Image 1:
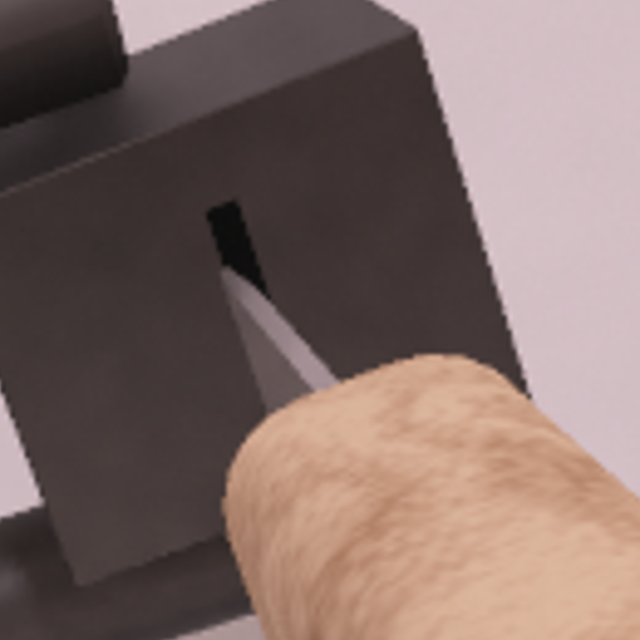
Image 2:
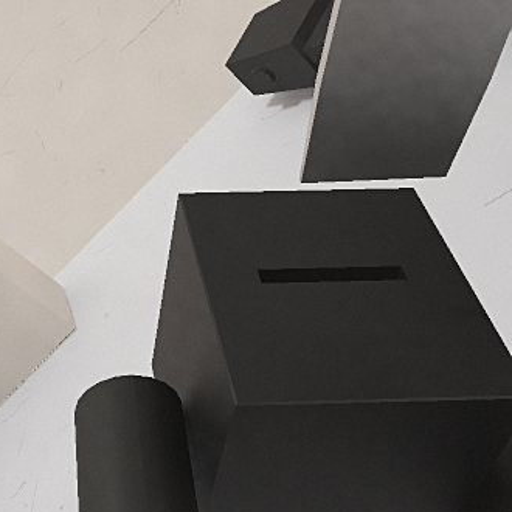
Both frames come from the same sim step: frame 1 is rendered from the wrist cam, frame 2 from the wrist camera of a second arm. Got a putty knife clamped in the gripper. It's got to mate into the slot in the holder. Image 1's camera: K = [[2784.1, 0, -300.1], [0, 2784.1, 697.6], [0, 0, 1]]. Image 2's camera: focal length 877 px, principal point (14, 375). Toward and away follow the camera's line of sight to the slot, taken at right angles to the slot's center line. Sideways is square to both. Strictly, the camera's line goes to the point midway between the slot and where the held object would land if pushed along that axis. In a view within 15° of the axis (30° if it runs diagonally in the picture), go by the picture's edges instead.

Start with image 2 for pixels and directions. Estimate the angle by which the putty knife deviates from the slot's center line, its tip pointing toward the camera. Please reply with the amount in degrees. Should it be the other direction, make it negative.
0

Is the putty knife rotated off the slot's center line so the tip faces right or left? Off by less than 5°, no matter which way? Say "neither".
neither

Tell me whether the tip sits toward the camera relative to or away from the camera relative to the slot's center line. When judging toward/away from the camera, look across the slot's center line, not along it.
toward

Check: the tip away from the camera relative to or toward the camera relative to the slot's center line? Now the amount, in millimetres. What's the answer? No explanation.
1.7 mm toward

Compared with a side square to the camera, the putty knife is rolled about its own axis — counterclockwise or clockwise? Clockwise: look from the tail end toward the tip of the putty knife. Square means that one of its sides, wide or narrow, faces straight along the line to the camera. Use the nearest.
counterclockwise
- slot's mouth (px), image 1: (256, 311)
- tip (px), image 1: (258, 369)
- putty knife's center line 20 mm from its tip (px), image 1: (337, 471)
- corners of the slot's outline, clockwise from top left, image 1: (204, 211), (237, 198), (308, 409), (276, 421)
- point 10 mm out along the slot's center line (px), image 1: (289, 356)
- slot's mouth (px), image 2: (331, 274)
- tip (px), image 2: (372, 178)
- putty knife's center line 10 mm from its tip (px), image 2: (411, 52)
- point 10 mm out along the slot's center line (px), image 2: (365, 176)
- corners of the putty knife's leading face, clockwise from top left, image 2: (299, 179), (443, 173), (445, 177), (300, 183)
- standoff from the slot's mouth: 11.1 mm
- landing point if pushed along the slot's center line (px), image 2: (334, 288)
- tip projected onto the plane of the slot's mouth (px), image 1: (223, 318)

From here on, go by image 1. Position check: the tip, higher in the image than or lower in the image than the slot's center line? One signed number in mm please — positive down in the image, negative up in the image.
0.4

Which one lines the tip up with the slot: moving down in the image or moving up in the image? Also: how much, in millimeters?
0.4 mm up
